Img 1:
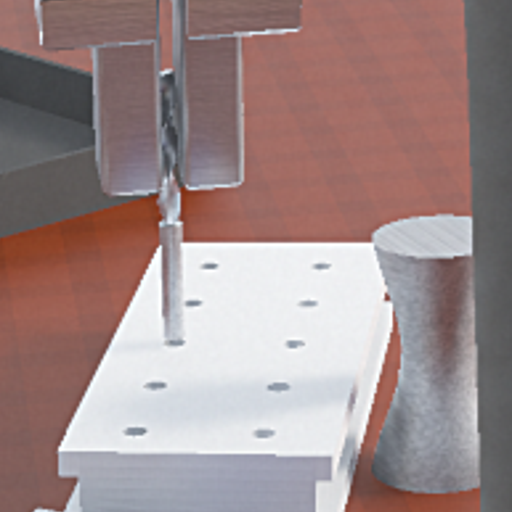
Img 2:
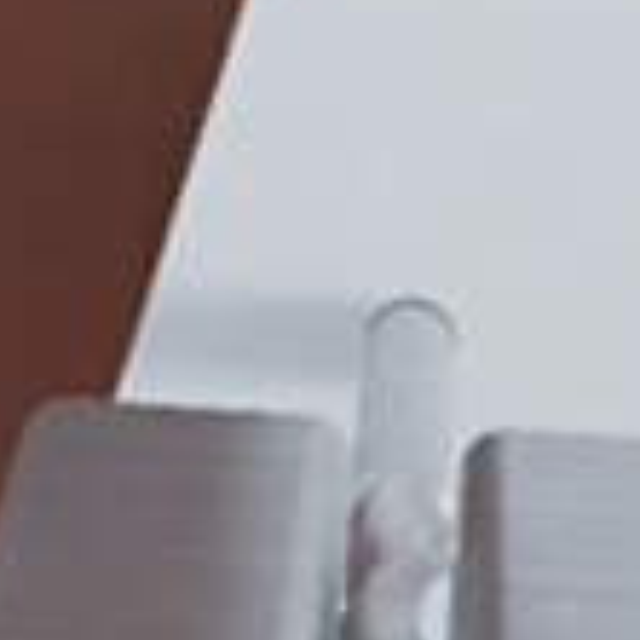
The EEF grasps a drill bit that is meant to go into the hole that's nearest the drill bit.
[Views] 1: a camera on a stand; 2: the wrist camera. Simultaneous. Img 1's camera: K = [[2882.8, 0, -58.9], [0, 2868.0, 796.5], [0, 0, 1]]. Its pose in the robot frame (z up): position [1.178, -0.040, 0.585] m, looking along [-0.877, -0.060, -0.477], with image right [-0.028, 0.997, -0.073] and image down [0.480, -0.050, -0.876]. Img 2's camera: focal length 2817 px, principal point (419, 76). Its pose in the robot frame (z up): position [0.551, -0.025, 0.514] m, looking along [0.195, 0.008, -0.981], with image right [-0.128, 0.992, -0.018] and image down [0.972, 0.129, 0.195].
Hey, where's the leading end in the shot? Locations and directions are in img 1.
(174, 338)

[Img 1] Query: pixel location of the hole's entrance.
(174, 343)

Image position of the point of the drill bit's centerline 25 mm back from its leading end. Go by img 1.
(170, 224)

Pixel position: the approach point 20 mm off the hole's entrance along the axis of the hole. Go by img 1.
(171, 252)

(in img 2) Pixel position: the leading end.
(410, 348)

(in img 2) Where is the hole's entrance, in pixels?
(410, 343)

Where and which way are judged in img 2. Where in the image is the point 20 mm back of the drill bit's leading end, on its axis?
(402, 476)

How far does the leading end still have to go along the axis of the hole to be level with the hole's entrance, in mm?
1 mm

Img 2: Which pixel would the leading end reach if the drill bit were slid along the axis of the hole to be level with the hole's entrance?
(411, 342)

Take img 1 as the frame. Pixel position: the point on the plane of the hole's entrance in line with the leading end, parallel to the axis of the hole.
(174, 342)

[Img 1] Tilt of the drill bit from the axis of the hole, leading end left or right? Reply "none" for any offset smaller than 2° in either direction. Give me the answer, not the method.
none
